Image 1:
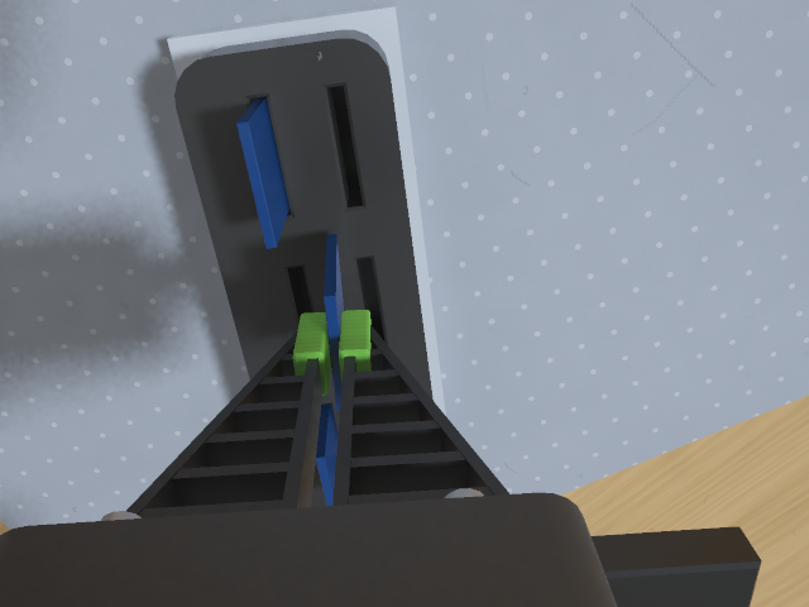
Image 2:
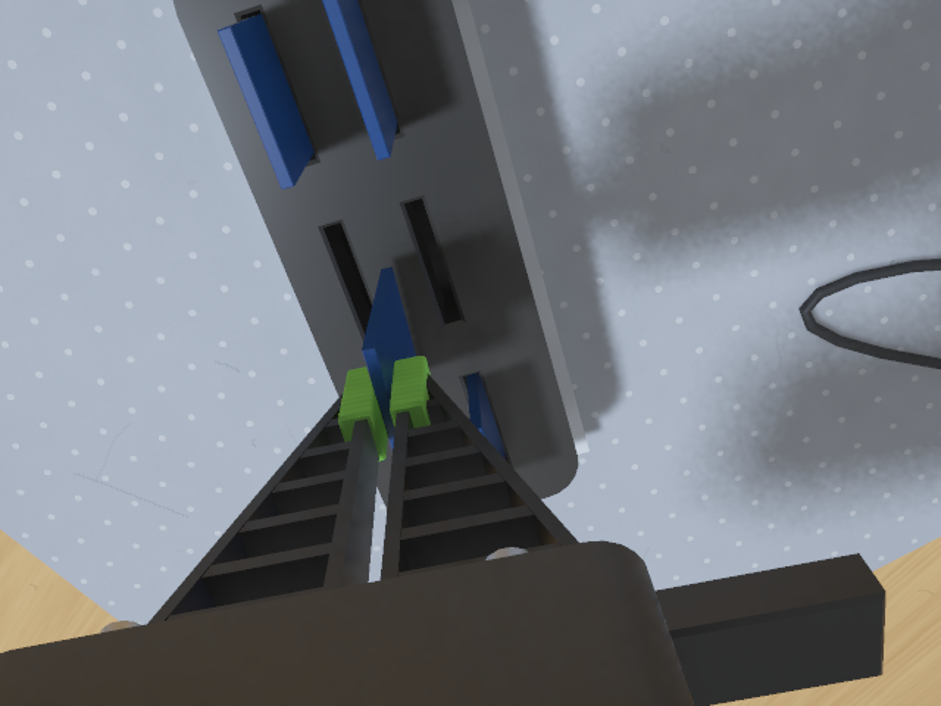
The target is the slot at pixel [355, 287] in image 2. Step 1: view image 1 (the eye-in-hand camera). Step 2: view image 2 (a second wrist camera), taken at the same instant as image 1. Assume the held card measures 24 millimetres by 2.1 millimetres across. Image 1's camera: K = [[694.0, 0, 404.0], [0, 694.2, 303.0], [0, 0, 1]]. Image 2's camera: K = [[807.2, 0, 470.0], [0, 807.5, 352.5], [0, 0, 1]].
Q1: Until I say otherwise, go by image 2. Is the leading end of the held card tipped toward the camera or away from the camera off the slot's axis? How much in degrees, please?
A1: 2.0° toward
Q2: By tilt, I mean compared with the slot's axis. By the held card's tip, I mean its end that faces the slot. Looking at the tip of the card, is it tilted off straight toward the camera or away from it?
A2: Toward
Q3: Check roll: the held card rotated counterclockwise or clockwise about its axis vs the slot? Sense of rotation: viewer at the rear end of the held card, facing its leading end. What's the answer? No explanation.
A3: clockwise
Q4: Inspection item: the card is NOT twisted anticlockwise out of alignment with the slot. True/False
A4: True
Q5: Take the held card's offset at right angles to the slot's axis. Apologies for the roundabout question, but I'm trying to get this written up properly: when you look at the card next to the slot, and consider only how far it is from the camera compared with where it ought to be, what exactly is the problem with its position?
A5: It's too far from the camera
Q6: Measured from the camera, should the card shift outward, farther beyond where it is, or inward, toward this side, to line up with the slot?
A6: Inward
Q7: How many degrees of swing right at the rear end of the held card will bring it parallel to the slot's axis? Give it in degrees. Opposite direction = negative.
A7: 1.8
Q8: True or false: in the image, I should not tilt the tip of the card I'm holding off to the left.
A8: False
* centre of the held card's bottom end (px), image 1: (336, 284)
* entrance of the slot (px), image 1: (372, 309)
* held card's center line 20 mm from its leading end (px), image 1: (336, 326)
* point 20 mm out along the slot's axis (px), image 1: (372, 353)
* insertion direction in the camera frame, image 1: [-0.04, -0.45, 0.89]
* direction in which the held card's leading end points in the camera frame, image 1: [-0.08, -0.43, 0.90]
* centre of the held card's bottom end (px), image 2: (402, 324)
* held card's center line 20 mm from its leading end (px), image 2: (394, 377)
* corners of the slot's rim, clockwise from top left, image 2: (322, 228), (340, 223), (385, 342), (369, 347)
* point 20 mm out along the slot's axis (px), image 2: (345, 333)
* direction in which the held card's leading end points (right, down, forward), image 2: [0.00, -0.48, 0.88]
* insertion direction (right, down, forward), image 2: [-0.04, -0.45, 0.89]
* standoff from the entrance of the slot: 3.0 mm
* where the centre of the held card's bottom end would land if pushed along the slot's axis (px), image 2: (403, 318)
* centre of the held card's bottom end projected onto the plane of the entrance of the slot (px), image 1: (337, 279)
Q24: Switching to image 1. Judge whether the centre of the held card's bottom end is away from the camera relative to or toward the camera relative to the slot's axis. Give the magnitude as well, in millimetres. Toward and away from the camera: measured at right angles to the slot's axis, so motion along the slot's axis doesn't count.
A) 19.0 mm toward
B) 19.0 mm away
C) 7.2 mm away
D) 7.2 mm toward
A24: D
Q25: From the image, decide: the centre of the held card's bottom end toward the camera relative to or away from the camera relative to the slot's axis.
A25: toward
